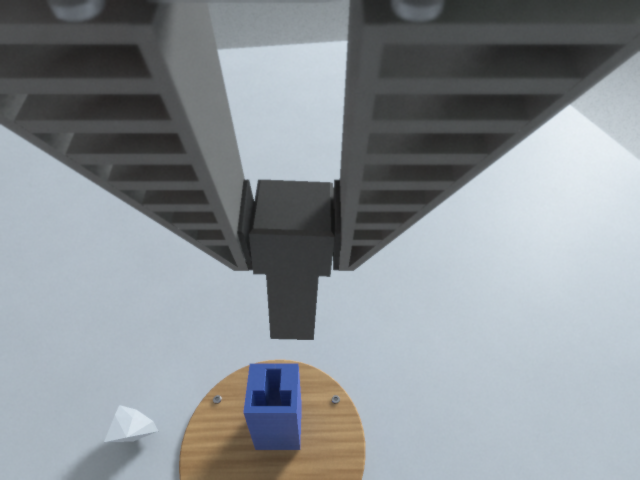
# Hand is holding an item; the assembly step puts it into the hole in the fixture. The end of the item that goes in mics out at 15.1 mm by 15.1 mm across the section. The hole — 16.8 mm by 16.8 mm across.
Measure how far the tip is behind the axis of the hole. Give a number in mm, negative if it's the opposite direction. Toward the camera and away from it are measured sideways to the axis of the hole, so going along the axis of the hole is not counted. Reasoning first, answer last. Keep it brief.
Tip at (293, 322), hole at (272, 387)
Gap along the axis ≈ 47.5 mm
Pushed straight in, it lands at (298, 382)
Its miss has a component of 0.1 px away from the viewer
Scale that way ≈ 2.15 px/mm
Offset = 0.1 / 2.15 = 0.0 mm
Answer: 0.0
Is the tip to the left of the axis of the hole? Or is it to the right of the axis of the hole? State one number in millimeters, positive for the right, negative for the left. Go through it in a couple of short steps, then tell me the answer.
Tip at (293, 322), hole at (272, 387)
Gap along the axis ≈ 47.5 mm
Pushed straight in, it lands at (298, 382)
Its miss has a component of 26.3 px to the right
Scale that way ≈ 2.29 px/mm
Offset = 26.3 / 2.29 = 11.5 mm
Answer: 11.5
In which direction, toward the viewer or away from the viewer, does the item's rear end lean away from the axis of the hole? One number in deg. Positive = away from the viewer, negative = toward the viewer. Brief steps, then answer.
If it were straight, the item would be seen about 34° from end-on
It's seen about 32° from end-on
Its rear end leans 34 - 32 = 2° toward the viewer, so its tip points away from the viewer
Answer: -2
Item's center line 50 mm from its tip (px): (293, 223)
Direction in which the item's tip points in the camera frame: [-0.05, 0.69, 0.73]
